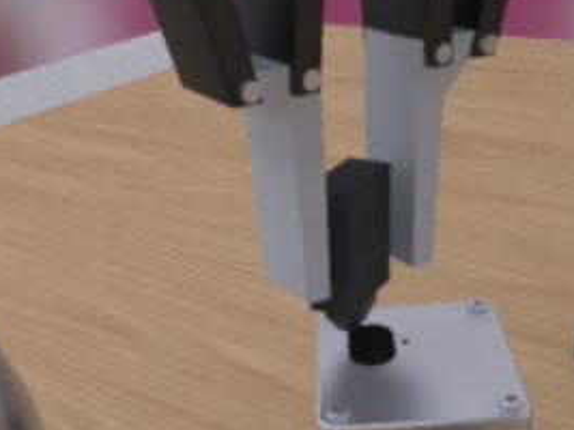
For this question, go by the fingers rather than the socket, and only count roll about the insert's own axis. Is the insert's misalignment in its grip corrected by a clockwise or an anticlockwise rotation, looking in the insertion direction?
Clockwise

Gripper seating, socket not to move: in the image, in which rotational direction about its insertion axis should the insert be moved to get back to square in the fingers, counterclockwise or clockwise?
Clockwise

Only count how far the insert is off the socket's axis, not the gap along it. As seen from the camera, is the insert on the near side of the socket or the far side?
far

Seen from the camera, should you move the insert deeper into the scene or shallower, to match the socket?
Shallower

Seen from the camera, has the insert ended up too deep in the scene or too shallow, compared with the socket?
Too deep

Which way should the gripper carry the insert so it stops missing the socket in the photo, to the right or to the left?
It should carry it to the right.

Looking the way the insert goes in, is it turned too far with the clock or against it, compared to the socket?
With it

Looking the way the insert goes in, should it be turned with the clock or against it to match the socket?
Against it

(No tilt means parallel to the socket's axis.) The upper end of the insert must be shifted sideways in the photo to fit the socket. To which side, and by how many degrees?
Left, 2°

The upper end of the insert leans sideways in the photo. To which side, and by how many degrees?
Right, 2°
